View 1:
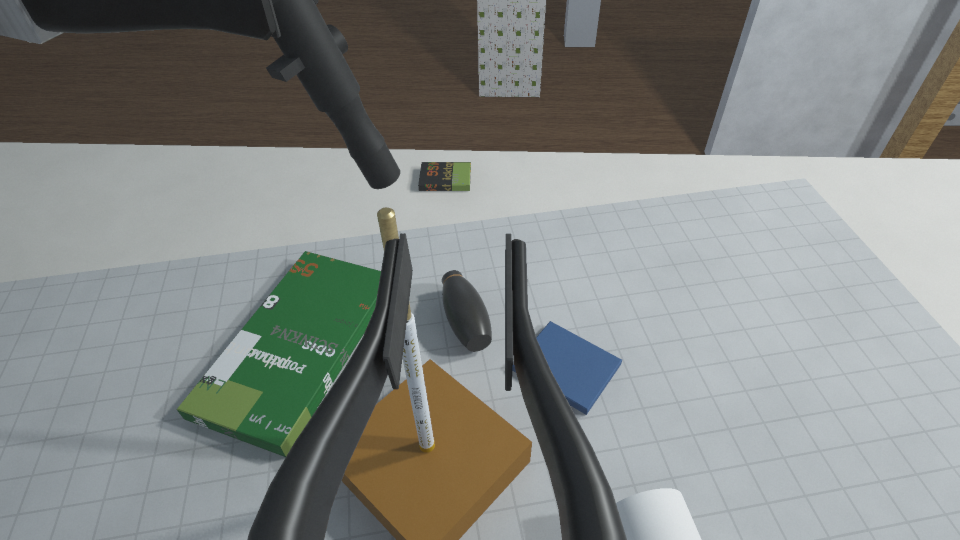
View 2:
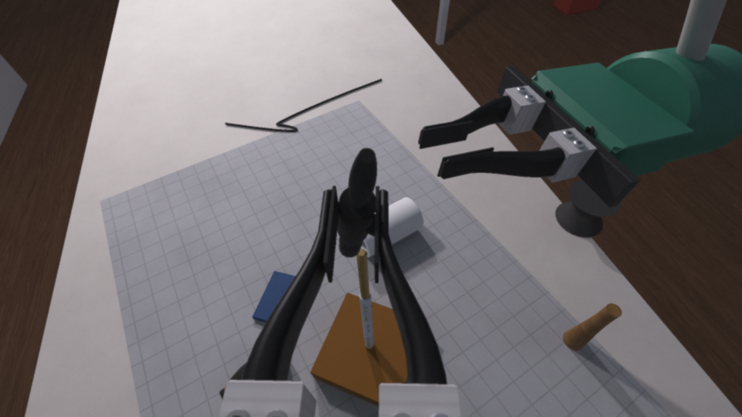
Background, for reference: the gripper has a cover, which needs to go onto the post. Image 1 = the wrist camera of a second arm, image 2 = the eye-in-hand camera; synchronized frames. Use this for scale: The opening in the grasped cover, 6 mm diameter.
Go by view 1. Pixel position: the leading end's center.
(385, 178)
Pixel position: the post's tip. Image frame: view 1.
(385, 210)
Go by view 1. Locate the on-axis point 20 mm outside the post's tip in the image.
(375, 157)
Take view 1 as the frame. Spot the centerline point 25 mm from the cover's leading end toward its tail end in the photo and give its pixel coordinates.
(345, 110)
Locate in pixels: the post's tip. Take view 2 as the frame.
(361, 252)
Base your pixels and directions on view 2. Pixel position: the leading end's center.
(349, 247)
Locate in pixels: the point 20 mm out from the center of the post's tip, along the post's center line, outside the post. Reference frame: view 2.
(359, 231)
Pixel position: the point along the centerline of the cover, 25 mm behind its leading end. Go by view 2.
(352, 232)
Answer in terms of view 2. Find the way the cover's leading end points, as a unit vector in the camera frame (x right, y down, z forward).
[-0.10, 0.36, 0.93]
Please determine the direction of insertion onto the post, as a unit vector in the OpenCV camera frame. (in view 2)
[0.02, 0.61, 0.79]
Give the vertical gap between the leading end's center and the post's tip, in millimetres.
8
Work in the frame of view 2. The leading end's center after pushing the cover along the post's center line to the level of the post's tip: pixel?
(350, 255)
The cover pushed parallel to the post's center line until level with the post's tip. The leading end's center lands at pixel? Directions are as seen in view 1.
(388, 199)
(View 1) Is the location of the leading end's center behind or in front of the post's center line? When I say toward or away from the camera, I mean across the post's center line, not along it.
behind
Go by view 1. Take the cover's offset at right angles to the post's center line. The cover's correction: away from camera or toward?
Toward the camera.
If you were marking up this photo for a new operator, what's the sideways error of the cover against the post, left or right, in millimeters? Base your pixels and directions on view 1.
Right, 2 mm
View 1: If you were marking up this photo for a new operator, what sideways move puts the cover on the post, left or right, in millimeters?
Left, 2 mm
